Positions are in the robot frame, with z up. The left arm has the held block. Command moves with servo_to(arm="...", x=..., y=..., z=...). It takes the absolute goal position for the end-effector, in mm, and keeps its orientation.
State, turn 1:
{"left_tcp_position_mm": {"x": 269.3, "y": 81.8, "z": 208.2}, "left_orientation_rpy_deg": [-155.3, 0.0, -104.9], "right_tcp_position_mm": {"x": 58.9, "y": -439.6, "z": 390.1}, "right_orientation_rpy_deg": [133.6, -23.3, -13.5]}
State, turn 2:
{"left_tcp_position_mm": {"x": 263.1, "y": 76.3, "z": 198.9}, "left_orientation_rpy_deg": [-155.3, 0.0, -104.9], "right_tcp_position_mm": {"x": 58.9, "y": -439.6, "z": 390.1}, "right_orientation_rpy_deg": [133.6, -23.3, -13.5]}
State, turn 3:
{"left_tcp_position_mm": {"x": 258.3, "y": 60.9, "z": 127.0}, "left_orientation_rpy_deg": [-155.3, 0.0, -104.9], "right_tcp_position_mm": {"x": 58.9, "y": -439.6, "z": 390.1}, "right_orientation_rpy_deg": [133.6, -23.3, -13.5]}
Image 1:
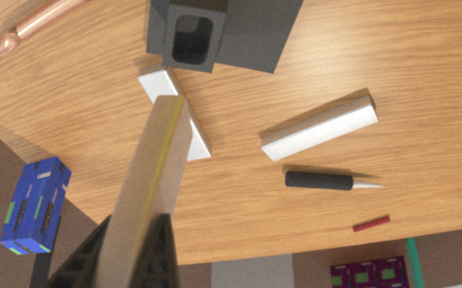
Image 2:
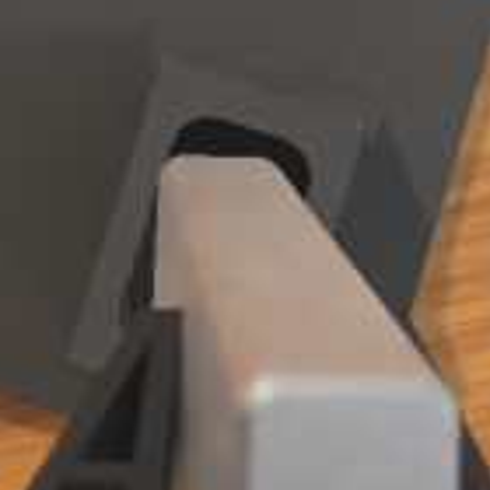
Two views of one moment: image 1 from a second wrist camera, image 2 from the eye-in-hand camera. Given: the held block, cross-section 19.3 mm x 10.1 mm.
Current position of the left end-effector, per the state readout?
{"x": 258.3, "y": 60.9, "z": 127.0}

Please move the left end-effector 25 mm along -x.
servo_to(arm="left", x=233.3, y=60.9, z=127.0)

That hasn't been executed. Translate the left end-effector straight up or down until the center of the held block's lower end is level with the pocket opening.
servo_to(arm="left", x=258.3, y=60.9, z=84.4)
